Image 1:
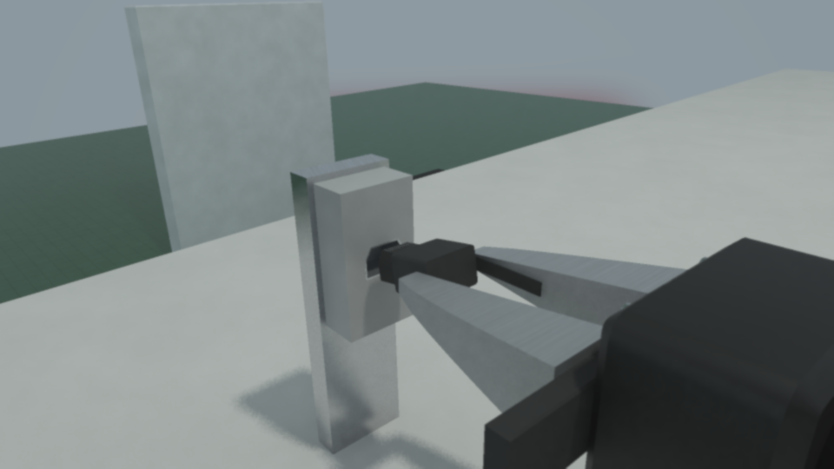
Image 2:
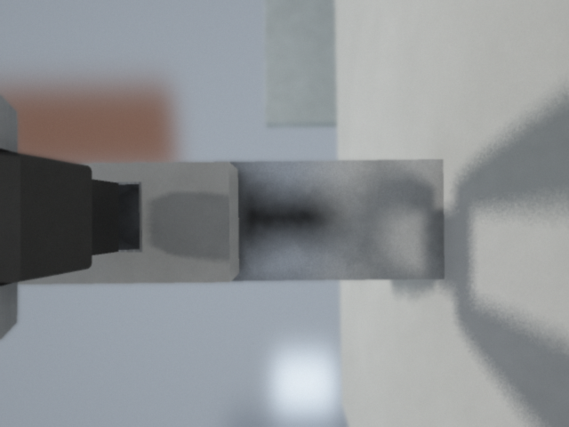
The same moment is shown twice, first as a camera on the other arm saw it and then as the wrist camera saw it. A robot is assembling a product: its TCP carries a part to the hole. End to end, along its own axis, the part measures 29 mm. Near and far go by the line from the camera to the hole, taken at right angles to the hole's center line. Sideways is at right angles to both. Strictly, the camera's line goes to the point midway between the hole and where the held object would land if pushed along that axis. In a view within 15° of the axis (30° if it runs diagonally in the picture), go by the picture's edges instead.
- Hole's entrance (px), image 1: (385, 258)
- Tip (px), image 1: (396, 259)
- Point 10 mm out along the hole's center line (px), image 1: (402, 266)
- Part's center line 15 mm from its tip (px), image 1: (424, 266)
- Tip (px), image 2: (99, 217)
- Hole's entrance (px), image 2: (118, 217)
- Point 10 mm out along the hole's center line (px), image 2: (98, 217)
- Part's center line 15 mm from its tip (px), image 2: (49, 217)
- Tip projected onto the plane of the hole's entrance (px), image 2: (112, 217)
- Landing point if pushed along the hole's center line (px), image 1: (384, 254)
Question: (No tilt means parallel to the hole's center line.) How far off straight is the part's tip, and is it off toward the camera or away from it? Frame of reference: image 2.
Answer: 9°, toward the camera
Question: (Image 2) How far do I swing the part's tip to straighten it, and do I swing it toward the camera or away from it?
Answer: 9°, away from the camera
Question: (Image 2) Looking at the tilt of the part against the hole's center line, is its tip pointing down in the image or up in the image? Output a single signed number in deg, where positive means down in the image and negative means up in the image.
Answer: 0
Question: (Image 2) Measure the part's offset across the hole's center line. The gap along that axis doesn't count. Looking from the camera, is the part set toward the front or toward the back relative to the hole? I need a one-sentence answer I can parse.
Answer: It is set toward the back.
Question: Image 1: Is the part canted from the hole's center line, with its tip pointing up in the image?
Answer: No
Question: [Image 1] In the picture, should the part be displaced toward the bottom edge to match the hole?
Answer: Yes
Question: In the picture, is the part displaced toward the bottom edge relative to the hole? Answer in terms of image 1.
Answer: No
